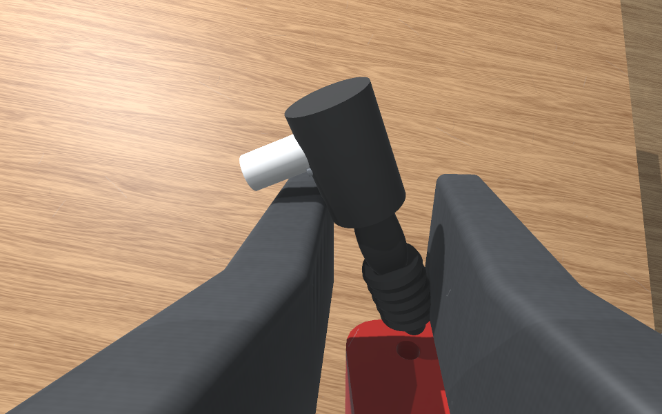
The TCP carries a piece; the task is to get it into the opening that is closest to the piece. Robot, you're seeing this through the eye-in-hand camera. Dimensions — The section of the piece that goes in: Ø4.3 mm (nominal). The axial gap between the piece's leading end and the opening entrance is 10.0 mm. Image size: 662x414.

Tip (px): (414, 326)
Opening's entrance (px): (408, 349)
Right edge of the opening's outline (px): (419, 352)
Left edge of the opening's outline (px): (396, 346)
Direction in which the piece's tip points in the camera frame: [0.36, 0.80, 0.48]
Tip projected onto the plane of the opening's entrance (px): (409, 362)
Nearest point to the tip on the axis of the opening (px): (412, 313)
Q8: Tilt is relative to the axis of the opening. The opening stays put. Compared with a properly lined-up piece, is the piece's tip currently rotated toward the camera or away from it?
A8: The tip is rotated 9° away from the camera.
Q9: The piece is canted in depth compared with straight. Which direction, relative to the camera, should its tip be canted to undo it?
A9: Toward the camera
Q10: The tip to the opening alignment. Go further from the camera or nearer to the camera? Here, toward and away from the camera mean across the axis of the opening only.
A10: Further
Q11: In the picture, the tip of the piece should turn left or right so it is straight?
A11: left
